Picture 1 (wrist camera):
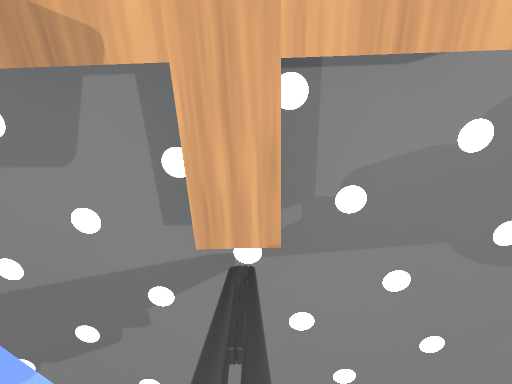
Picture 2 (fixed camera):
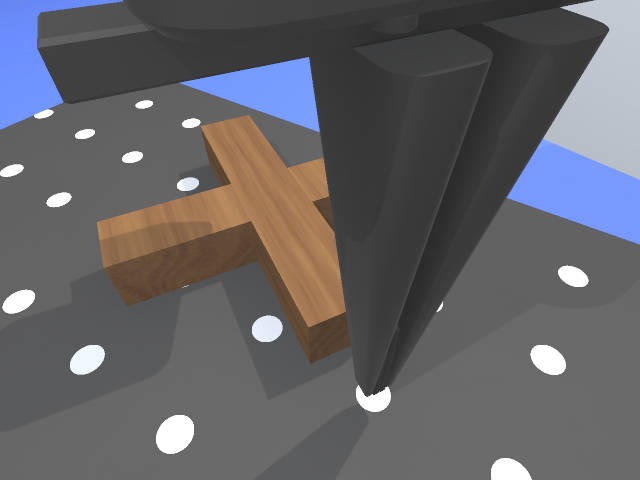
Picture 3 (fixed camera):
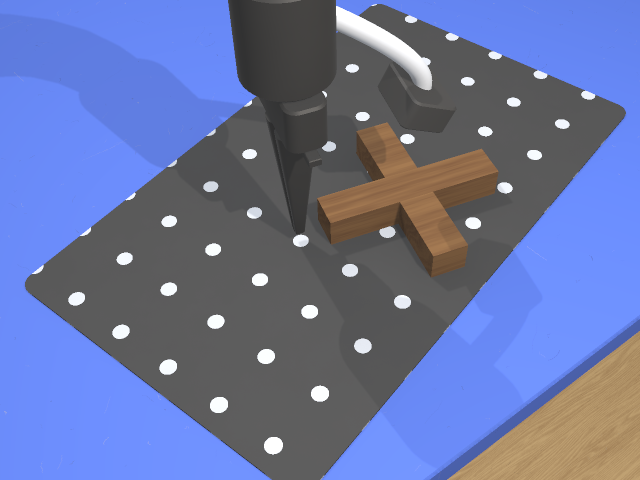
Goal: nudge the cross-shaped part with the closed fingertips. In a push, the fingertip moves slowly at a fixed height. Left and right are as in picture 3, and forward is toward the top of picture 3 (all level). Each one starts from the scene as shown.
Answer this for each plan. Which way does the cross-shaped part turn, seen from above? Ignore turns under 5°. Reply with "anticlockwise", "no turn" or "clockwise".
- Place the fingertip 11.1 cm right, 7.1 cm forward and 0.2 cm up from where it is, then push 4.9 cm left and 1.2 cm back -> anticlockwise
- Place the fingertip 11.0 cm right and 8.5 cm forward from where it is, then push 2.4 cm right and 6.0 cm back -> clockwise
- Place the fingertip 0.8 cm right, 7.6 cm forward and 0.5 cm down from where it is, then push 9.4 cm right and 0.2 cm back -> clockwise
